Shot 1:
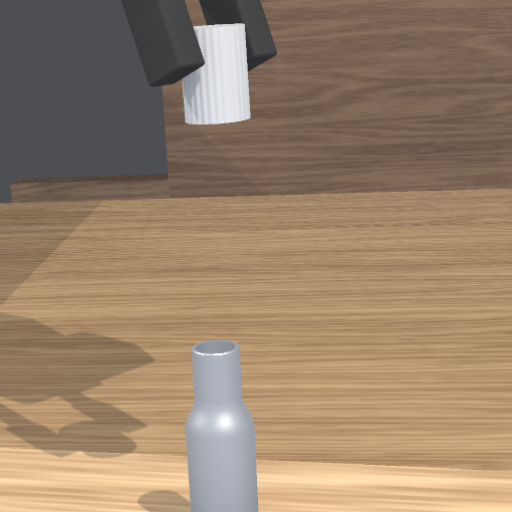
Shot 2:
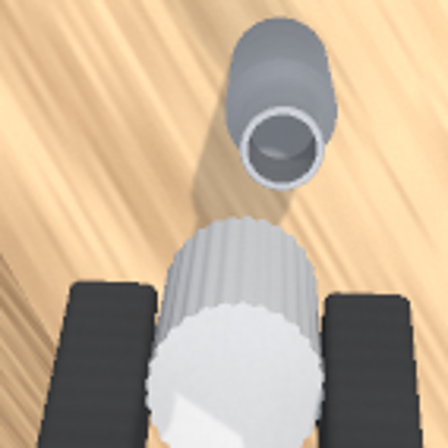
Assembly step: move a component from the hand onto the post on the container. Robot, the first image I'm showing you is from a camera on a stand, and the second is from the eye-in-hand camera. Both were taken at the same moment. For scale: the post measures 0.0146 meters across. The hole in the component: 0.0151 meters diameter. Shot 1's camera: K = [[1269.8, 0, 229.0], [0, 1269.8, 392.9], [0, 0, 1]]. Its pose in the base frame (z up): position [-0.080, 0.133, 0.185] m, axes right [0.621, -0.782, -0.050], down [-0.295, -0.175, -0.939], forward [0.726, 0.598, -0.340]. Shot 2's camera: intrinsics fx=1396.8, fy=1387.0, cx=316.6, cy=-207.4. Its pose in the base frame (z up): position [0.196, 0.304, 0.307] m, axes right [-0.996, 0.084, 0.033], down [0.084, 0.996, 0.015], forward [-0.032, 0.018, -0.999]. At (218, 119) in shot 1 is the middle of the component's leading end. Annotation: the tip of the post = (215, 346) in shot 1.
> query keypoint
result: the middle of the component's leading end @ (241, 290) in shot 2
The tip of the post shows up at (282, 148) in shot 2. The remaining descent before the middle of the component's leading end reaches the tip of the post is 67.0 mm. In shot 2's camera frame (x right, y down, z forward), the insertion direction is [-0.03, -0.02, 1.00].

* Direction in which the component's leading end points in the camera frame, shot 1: [0.07, 0.95, 0.32]
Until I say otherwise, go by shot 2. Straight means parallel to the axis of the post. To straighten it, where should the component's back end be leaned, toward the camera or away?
It should be leaned toward the camera.
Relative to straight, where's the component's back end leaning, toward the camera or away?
It's leaning away from the camera.
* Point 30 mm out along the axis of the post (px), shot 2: (283, 202)
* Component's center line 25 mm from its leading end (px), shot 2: (235, 385)
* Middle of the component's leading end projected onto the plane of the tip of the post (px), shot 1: (229, 342)
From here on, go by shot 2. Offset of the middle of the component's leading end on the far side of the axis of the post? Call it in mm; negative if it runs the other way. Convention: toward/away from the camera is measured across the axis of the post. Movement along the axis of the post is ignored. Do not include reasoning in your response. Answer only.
-0.5
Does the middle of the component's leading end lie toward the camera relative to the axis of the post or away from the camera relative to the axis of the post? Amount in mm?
Toward, 0.5 mm
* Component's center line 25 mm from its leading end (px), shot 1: (211, 29)
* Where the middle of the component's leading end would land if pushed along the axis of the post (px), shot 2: (249, 145)
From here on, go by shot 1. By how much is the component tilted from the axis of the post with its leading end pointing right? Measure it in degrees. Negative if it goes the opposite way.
1
